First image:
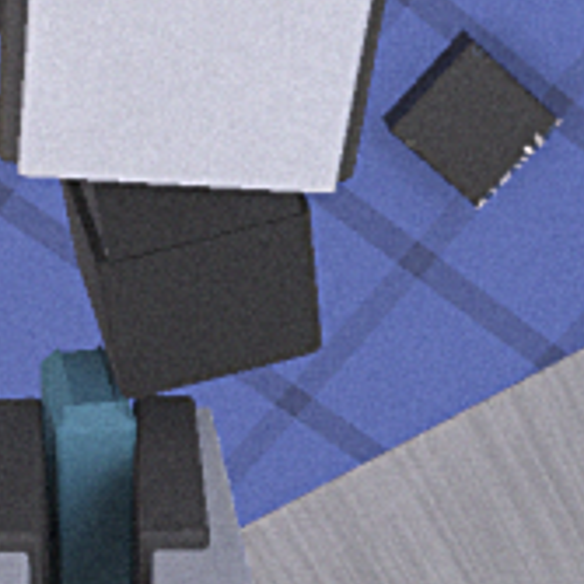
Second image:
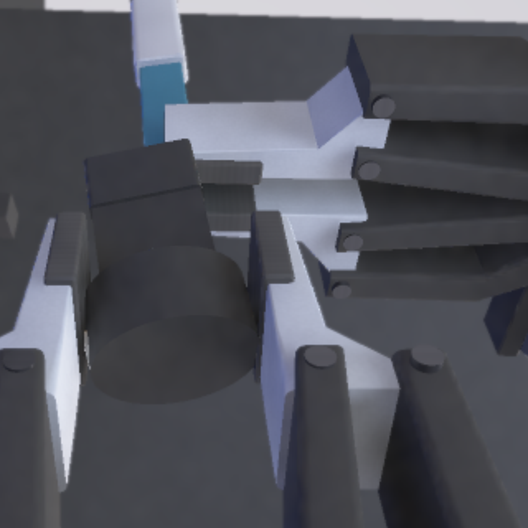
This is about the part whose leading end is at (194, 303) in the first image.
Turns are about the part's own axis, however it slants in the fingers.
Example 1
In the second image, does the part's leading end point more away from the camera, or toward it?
away

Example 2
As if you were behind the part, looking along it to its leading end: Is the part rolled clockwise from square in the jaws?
no
